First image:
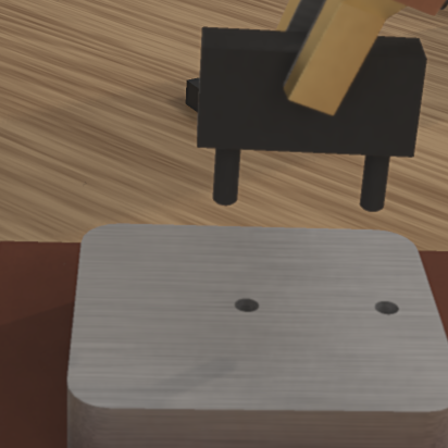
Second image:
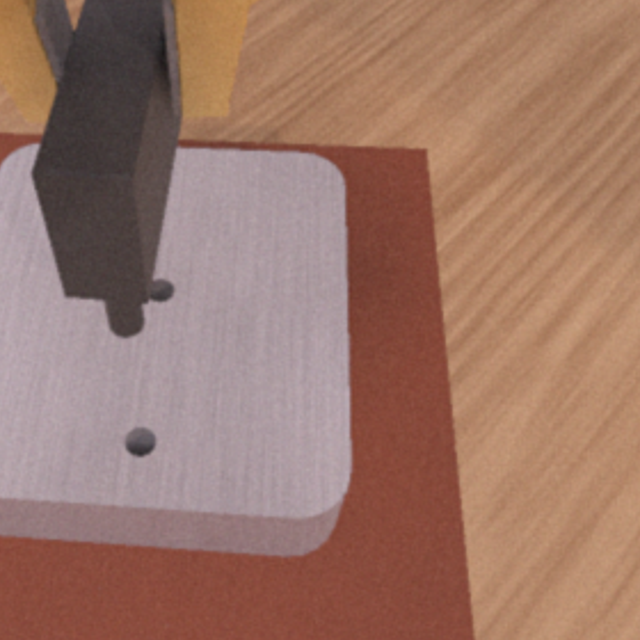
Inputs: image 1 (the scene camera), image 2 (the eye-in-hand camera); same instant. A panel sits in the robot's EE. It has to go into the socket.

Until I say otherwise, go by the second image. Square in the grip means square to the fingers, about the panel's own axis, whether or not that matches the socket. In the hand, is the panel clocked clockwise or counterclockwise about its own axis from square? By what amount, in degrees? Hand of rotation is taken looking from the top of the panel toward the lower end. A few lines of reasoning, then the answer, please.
Across its lower end, its midline runs from (127, 239) to (159, 242)
Square in the fingers, that would run from (127, 241) to (159, 240)
So it's rolled about 8° clockwise
Final answer: Clockwise, 8 deg
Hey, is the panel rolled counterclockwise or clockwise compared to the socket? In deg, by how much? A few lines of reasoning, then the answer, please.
Across its lower end, its midline runs from (127, 239) to (159, 242)
Matched to the socket, that would run from (127, 240) to (159, 241)
So it's rolled about 2° clockwise
Final answer: Clockwise, 2 deg
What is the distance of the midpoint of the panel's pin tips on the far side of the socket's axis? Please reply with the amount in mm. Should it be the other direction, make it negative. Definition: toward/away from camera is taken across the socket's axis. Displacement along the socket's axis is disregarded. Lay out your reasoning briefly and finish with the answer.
The second image: lower end at (143, 241), socket at (150, 361)
The first image: lower end at (298, 204), socket at (317, 306)
Let g be the gap along the axis, d the offset away from the second image's camera, and s the offset to the right in the second image
s ≈ 1.4 mm
In the second image it looks 19.5 mm out along the axis: 0.52 g + 0.85 d - 0.01 s = 19.5
In the first image it looks 22.0 mm out along the axis: 0.84 g - 0.2 d + 0.5 s = 22.0
Solving: g = 26.9 mm, d = 6.5 mm
Final answer: 6.5
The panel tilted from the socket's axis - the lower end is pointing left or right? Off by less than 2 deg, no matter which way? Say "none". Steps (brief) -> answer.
Lower end at (143, 241)
30 mm back along its center line: (124, 92)
If it were straight, that would be at (124, 92)
The difference has a component of 0.0 px right
At about 7.7 px/mm, that's 0.0 / 7.7 = 0.0 mm
Its top leans asin(0.0 / 30) = 0° that way
Final answer: none
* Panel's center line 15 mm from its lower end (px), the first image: (304, 143)
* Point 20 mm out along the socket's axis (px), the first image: (324, 231)
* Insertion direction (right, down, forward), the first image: [-0.07, 0.88, 0.46]
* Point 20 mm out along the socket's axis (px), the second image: (142, 298)
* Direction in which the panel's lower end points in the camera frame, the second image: [0.03, 0.53, 0.84]
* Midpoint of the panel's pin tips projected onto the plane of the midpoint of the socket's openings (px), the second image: (154, 332)
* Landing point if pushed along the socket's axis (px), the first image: (289, 305)
